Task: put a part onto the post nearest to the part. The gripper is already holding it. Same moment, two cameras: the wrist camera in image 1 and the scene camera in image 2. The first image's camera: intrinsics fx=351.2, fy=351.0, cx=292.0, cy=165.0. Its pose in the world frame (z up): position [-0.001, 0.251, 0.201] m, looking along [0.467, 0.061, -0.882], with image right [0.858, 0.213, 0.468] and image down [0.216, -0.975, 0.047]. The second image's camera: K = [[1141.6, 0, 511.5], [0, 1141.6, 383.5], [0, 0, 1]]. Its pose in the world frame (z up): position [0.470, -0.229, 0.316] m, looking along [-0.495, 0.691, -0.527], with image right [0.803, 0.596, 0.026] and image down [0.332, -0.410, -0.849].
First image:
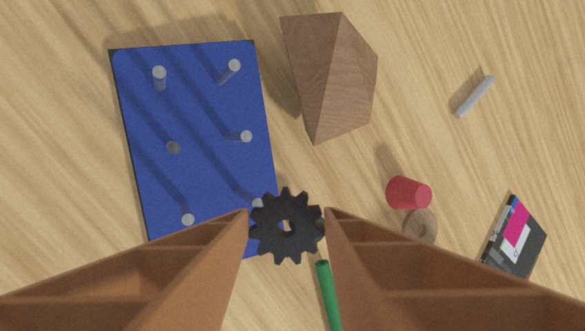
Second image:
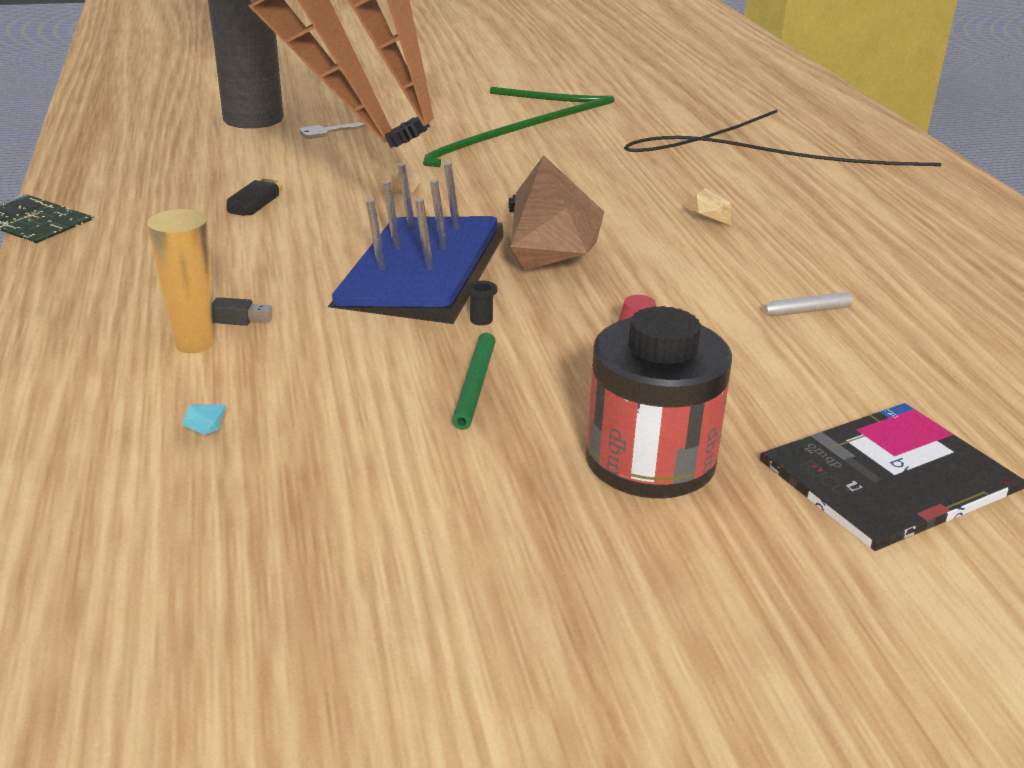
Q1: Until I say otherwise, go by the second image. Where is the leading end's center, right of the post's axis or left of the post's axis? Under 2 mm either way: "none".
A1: none

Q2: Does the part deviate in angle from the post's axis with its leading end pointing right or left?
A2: right

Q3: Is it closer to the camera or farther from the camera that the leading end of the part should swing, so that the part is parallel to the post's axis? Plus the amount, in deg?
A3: farther, 8°

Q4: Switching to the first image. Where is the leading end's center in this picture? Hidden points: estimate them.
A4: x=286, y=222

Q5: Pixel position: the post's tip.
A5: x=257, y=203

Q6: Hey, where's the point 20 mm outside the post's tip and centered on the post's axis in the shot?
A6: x=270, y=212

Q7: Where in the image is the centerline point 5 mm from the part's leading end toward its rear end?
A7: x=286, y=226

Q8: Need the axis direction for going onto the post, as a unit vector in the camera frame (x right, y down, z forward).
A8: [-0.35, -0.07, 0.93]

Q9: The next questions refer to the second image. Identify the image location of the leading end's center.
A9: x=410, y=136

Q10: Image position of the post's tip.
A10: x=419, y=199

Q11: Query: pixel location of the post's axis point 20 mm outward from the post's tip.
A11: x=414, y=166

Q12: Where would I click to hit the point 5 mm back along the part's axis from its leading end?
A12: x=406, y=128

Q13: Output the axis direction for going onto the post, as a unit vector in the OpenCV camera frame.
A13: [0.10, 0.86, 0.50]

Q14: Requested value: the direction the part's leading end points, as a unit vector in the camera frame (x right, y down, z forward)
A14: [0.45, 0.81, 0.38]

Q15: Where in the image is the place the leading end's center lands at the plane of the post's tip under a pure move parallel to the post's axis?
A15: x=419, y=199

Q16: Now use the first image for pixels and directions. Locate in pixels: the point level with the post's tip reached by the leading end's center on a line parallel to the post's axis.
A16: x=258, y=203

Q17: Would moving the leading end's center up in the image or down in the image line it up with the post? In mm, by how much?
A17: 0.0 mm
